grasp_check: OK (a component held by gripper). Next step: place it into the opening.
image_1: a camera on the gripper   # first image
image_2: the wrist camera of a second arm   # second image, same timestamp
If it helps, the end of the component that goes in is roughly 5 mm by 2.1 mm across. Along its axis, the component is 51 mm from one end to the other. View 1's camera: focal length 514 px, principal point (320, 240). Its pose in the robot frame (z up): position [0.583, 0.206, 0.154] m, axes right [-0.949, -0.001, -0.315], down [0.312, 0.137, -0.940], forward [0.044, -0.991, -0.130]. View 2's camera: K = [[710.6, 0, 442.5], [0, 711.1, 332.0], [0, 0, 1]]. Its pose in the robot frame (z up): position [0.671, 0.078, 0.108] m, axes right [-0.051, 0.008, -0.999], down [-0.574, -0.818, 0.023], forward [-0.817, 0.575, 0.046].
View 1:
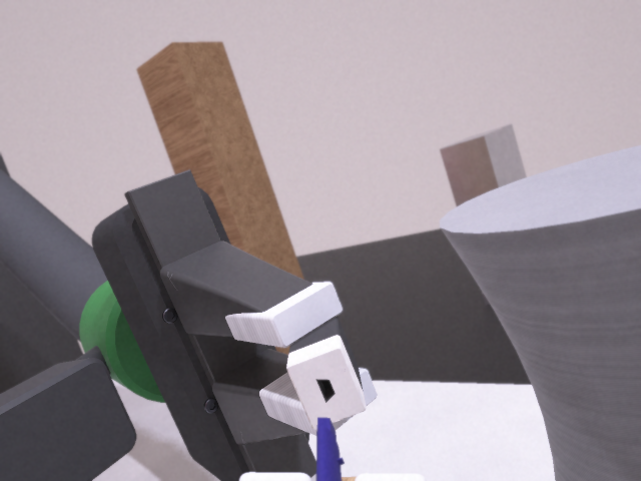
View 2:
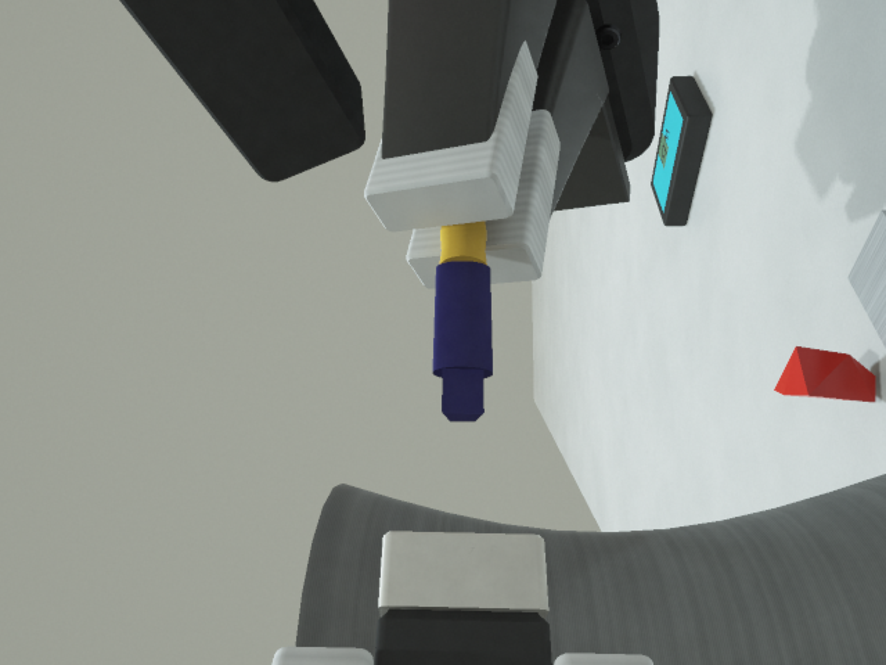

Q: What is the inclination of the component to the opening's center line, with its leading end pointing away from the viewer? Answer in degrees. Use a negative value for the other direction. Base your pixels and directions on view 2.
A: 0
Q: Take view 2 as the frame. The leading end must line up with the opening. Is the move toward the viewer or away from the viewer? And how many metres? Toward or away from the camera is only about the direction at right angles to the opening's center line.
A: 0.0000 m
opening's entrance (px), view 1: (326, 388)
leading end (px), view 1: (327, 426)
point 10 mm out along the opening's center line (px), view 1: (327, 411)
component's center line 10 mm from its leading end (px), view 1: (328, 457)
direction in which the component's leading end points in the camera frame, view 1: [0.00, -0.15, 0.99]
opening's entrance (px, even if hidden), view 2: (462, 552)
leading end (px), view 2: (462, 417)
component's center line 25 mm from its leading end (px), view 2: (463, 257)
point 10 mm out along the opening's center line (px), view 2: (462, 464)
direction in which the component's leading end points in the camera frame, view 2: [-0.02, 0.82, -0.57]
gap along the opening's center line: 0.0159 m
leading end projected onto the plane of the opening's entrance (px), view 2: (461, 552)
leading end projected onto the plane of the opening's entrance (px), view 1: (326, 388)
